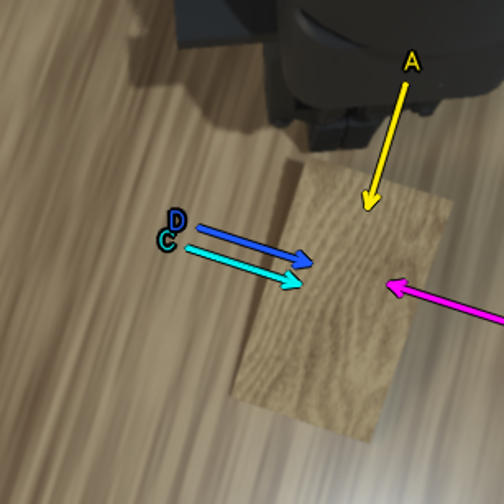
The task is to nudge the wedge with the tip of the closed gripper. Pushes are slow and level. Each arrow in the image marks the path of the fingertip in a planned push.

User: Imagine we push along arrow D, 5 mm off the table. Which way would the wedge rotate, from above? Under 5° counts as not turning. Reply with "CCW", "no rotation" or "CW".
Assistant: no rotation
